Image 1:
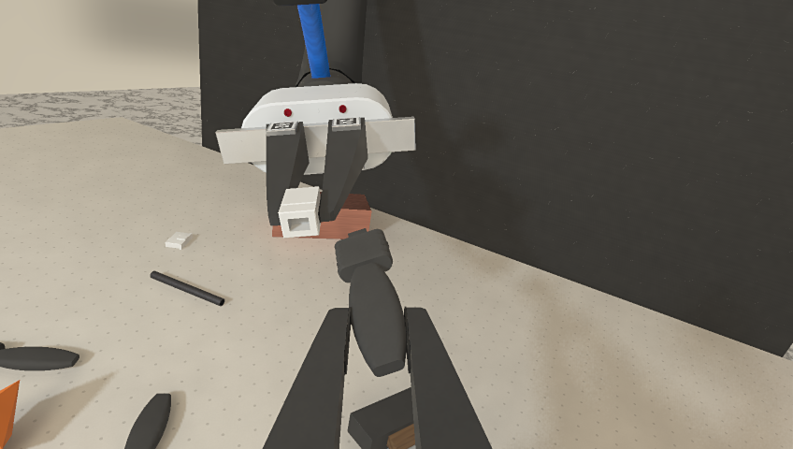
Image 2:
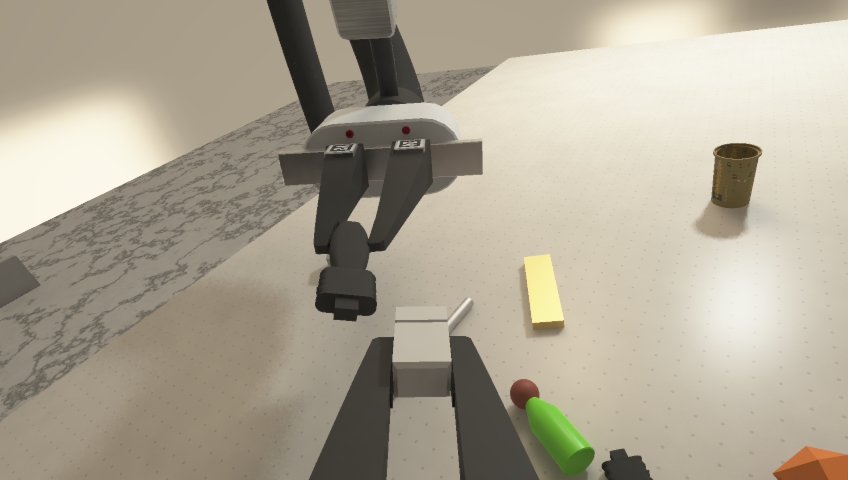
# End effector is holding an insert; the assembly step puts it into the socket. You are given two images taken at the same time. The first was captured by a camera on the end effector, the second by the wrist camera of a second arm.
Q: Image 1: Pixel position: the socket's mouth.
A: (298, 224)
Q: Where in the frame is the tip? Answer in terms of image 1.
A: (358, 235)
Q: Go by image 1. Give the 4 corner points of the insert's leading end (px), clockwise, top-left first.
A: (347, 233), (365, 227), (368, 237), (351, 242)
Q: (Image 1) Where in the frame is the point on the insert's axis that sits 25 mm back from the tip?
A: (367, 272)
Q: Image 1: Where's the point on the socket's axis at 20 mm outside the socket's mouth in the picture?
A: (292, 251)
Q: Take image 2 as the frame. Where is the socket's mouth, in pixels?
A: (421, 322)
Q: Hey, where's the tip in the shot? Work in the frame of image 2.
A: (345, 314)
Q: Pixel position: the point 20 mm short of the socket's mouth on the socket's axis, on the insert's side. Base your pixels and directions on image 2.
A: (420, 284)
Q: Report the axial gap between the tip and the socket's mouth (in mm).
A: 7.7
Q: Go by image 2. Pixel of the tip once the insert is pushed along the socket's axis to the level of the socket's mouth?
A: (342, 330)
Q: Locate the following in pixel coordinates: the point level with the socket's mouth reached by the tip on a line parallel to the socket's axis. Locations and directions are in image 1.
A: (358, 225)
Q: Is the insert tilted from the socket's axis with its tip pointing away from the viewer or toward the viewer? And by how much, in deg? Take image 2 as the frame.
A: 2° toward
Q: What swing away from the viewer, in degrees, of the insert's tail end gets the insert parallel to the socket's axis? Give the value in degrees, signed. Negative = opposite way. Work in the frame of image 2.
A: -2
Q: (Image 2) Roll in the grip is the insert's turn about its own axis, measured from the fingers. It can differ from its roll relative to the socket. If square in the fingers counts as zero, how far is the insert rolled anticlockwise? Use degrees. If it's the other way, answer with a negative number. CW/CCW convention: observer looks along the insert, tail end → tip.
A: 15
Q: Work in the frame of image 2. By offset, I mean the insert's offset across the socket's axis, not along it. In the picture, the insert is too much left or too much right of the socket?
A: Too much left
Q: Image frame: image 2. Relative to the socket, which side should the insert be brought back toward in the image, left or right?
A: Right
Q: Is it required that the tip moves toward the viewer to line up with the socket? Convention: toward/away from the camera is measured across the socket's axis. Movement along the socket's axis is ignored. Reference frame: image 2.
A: Yes
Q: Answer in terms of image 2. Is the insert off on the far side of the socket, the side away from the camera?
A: Yes
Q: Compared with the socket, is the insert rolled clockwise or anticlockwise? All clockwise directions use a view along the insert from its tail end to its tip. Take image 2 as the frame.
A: Anticlockwise
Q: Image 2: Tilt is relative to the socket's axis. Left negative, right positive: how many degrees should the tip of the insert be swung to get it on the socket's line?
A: -6°
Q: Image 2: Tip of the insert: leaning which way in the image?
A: Right
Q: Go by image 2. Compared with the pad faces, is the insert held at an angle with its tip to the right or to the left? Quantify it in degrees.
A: 9° right
